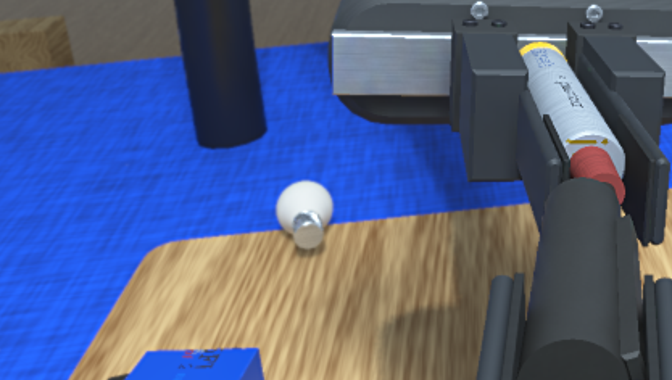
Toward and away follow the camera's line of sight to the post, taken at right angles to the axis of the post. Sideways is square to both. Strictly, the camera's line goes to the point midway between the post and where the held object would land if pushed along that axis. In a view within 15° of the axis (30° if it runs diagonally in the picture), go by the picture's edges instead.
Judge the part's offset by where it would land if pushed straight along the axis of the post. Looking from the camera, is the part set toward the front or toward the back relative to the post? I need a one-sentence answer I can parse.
It is set toward the front.
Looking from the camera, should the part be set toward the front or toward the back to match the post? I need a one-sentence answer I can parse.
It should be set toward the back.
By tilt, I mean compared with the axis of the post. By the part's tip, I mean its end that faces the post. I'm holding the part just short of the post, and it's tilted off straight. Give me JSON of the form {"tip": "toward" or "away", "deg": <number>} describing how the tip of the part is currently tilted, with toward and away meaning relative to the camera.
{"tip": "away", "deg": 6}
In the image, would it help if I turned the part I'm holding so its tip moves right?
No
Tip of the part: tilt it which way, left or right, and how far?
10° to the left
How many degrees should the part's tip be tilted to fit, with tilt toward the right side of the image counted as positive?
-10°
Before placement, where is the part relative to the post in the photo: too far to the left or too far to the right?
It's too far to the left.
